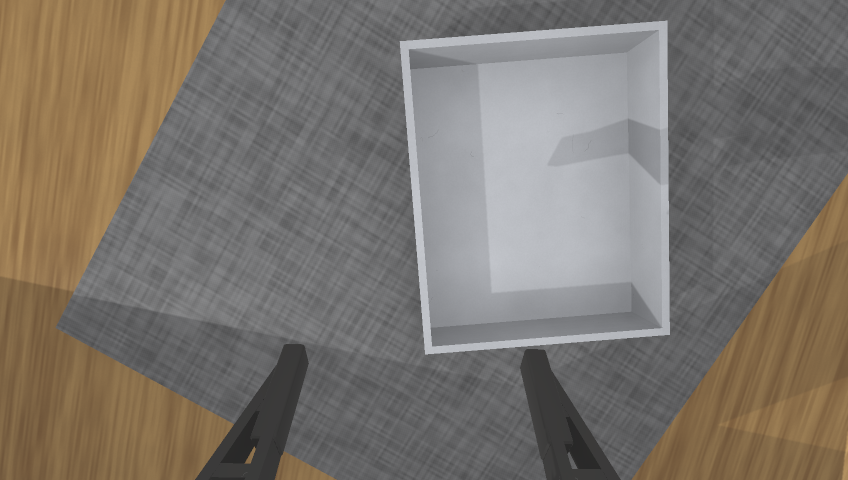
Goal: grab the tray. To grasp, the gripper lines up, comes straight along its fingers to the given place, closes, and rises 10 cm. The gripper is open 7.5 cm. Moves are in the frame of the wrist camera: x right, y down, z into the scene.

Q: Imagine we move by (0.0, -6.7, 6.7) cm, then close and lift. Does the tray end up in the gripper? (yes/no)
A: yes

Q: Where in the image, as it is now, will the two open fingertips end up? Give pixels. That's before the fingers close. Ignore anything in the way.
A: (345, 187) and (489, 191)

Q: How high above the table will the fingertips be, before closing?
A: 2.5 cm

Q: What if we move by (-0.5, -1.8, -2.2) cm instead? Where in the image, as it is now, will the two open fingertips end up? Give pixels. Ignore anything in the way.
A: (267, 314) and (523, 320)

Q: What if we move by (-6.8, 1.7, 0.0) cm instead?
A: (111, 403) and (327, 408)

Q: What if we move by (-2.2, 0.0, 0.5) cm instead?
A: (250, 350) and (458, 354)

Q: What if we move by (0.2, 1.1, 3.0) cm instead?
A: (332, 358) and (507, 362)

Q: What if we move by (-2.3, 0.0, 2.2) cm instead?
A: (265, 338) and (451, 342)

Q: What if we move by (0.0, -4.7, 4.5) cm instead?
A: (336, 223) and (497, 227)

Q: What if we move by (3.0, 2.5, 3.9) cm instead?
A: (400, 384) and (566, 388)
